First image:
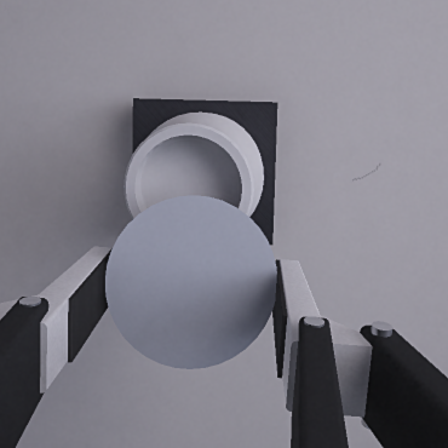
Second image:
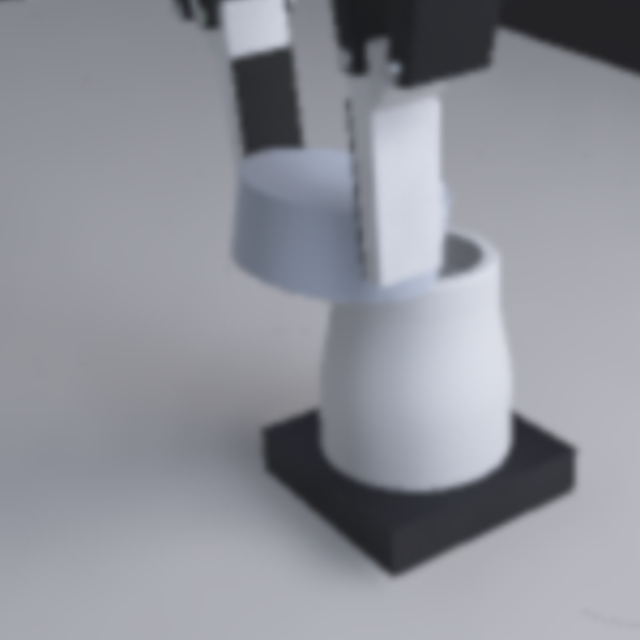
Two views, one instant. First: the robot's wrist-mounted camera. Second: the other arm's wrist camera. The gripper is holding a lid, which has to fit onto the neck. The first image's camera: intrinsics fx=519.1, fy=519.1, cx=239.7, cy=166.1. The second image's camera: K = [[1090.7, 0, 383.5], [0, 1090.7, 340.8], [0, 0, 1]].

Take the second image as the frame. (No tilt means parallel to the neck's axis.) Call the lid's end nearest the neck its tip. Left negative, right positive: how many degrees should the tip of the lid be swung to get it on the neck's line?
9°
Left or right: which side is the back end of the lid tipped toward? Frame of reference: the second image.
Right
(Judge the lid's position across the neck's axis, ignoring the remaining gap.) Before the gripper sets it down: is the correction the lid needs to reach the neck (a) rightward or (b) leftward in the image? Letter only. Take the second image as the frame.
a
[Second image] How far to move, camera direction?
18.1 mm away from the camera.
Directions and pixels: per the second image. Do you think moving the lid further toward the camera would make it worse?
Yes
